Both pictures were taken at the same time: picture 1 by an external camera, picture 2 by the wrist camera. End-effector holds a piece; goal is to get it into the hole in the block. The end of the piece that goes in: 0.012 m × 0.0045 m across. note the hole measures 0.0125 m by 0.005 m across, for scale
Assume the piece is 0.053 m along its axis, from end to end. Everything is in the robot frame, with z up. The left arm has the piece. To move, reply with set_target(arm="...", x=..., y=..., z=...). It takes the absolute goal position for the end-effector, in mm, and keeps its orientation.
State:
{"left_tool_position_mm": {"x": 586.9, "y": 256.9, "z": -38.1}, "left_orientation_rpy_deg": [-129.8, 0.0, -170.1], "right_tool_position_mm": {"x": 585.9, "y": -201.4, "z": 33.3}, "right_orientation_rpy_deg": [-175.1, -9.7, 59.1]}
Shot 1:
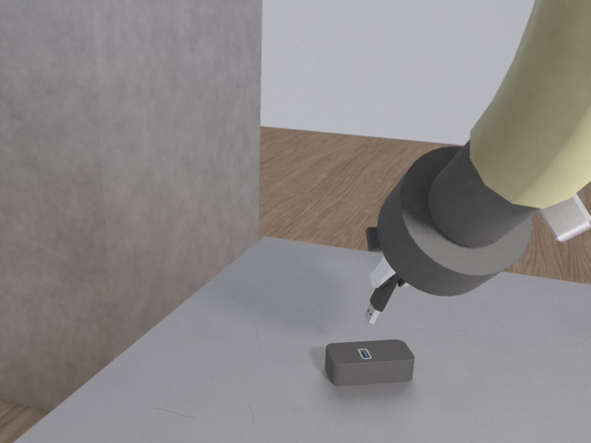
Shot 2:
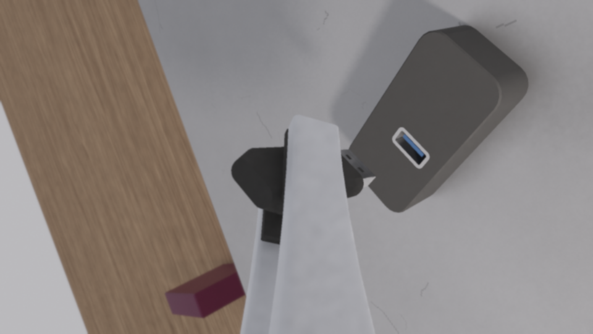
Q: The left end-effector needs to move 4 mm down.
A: set_target(arm="left", x=586.9, y=256.9, z=-42.1)

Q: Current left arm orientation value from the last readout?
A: [-129.8, 0.0, -170.1]

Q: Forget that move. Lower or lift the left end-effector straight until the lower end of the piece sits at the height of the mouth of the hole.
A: set_target(arm="left", x=586.9, y=256.9, z=-66.1)
